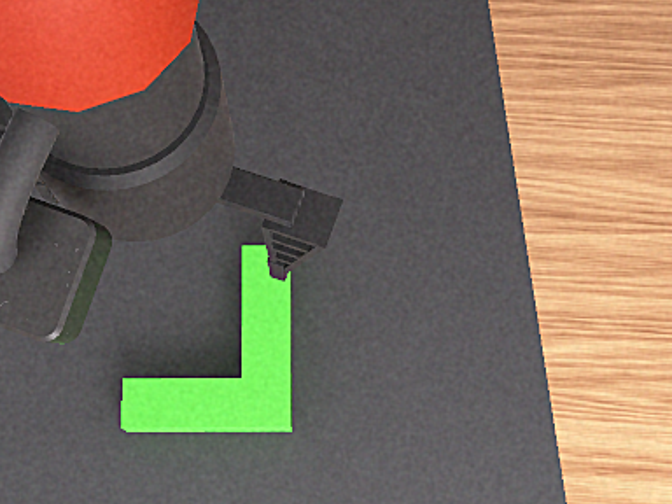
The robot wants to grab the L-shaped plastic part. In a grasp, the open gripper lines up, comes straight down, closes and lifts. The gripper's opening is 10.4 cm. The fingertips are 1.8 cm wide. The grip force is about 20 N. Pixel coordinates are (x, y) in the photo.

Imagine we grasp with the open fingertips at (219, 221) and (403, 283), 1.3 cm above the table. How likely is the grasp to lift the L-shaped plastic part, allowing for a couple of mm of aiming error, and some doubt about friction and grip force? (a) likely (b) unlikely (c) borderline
c
